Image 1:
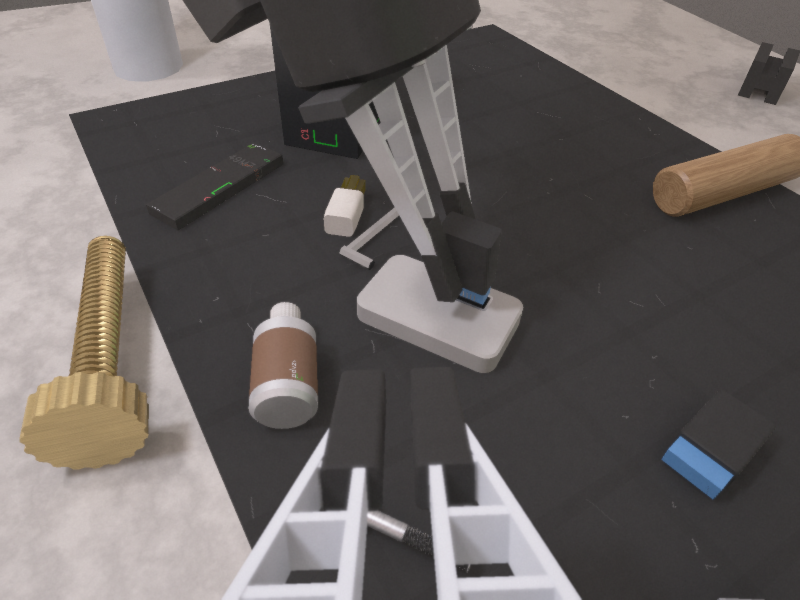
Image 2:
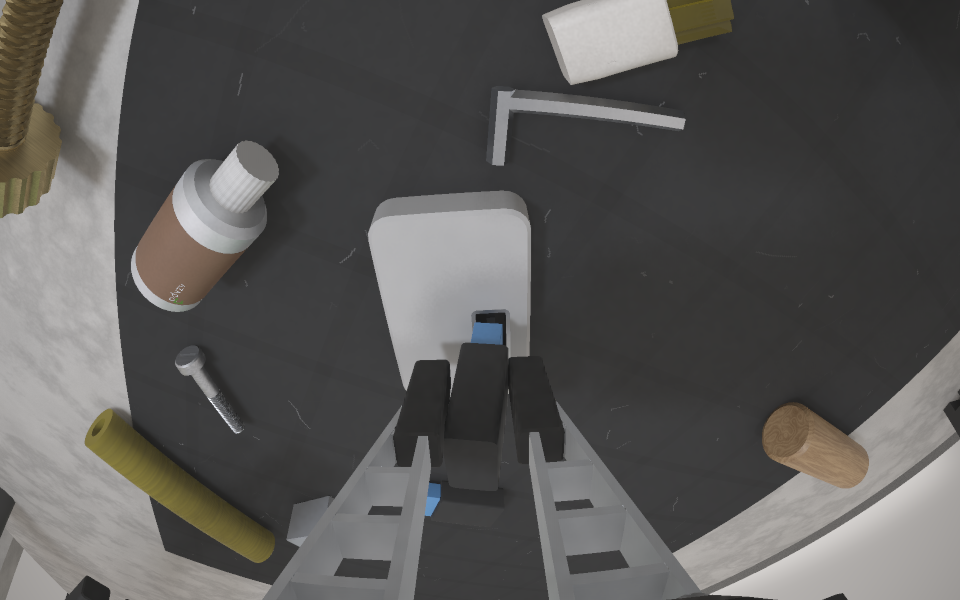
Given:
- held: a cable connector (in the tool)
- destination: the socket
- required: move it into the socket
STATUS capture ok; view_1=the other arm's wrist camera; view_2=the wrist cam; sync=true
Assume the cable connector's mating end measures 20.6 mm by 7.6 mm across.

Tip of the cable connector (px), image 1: [465, 290]
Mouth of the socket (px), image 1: [465, 295]
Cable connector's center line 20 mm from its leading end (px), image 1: [467, 260]
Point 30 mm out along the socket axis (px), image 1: [473, 243]
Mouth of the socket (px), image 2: [491, 340]
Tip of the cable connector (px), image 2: [489, 349]
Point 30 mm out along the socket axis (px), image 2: [496, 426]
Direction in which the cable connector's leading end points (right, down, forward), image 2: [0.12, -0.64, 0.76]
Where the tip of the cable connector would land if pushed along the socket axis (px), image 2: [488, 340]
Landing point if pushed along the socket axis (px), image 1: [464, 296]
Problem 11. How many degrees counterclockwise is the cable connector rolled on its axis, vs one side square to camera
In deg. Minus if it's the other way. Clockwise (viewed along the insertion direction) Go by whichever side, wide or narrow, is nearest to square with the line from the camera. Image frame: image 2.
+7
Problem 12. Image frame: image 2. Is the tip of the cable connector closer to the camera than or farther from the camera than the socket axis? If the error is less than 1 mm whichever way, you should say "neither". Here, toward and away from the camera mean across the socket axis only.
neither
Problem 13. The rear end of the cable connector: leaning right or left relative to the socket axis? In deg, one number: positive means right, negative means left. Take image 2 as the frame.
-8
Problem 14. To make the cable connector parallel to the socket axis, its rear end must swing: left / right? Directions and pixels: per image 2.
Right
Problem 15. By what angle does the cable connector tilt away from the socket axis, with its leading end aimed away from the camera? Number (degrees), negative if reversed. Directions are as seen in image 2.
0
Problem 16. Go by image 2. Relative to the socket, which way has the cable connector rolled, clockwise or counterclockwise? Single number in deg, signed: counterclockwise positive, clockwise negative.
-1
